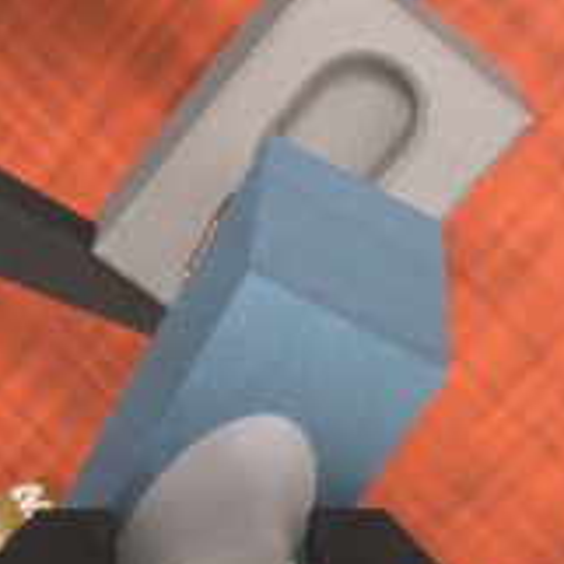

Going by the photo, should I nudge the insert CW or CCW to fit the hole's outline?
Nudge it 10.9° CW.
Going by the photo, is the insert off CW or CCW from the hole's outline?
It's off 10.9° CCW.
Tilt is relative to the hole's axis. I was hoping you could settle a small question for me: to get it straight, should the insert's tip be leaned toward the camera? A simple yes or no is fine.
No
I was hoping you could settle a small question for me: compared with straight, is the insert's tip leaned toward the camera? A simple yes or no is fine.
Yes
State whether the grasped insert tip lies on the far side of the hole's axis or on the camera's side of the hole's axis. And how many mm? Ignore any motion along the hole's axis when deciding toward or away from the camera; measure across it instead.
9 mm to the far side
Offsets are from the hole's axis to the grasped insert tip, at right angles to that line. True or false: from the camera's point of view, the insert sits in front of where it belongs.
False
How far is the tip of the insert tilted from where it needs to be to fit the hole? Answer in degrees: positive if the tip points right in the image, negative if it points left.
+4.2°
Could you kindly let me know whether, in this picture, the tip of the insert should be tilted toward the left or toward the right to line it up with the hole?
The tip should be tilted toward the left.
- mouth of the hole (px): (338, 144)
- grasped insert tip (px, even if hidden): (250, 252)
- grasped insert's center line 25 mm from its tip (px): (231, 376)
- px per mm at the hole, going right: 10.4
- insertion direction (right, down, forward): [0.01, -0.51, 0.86]
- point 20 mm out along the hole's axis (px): (350, 217)
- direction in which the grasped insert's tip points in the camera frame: [0.08, -0.56, 0.82]
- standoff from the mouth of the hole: 2 mm
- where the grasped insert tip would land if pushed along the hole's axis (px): (249, 245)
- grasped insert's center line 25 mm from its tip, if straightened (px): (251, 360)
